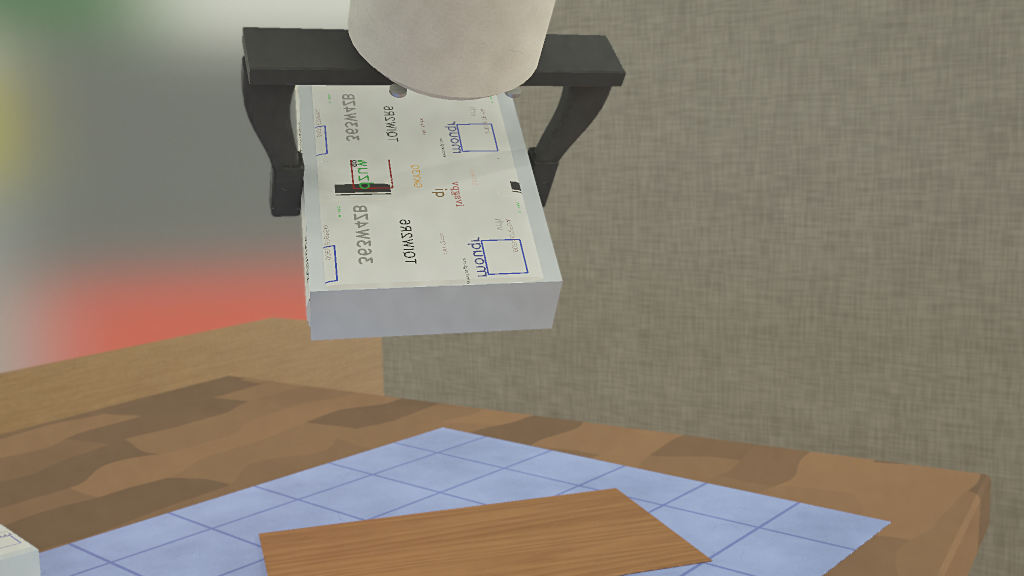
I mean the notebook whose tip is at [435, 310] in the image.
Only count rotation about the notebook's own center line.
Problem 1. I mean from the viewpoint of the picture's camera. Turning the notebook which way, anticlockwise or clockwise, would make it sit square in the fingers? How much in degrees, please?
clockwise, 4.9 deg

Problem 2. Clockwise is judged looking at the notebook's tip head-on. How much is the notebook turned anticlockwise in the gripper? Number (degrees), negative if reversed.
4.9

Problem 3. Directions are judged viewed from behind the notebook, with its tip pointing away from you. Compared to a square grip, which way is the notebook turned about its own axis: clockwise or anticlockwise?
clockwise

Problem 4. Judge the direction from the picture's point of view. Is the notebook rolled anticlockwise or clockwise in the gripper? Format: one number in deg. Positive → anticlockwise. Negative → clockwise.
4.9

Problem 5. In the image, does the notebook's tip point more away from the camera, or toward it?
toward
